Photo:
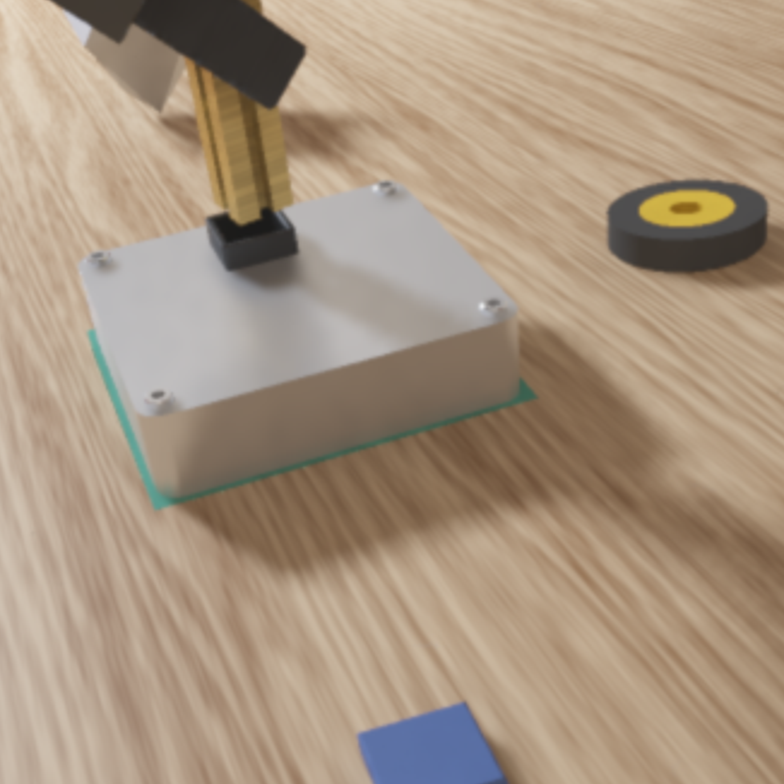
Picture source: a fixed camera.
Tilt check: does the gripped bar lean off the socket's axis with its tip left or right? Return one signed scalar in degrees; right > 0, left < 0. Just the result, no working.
1
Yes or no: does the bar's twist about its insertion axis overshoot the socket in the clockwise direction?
No
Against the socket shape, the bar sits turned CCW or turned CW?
CCW
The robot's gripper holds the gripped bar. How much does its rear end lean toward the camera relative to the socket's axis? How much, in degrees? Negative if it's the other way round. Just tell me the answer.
2
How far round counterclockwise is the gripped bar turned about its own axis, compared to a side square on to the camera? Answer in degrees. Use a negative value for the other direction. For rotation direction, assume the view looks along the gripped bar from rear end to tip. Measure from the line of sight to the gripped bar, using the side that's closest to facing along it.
22
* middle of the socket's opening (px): x=249, y=222
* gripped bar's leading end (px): x=253, y=203
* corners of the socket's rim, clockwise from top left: x=212, y=217, x=269, y=203, x=287, y=227, x=227, y=242
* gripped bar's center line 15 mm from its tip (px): x=243, y=147
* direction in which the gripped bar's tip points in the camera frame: [0.10, 0.74, 0.66]
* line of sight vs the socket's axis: 64°
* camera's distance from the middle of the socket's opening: 33.4 cm
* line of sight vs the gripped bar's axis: 64°
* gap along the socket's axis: 5 mm
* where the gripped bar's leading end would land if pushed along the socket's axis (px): x=257, y=222
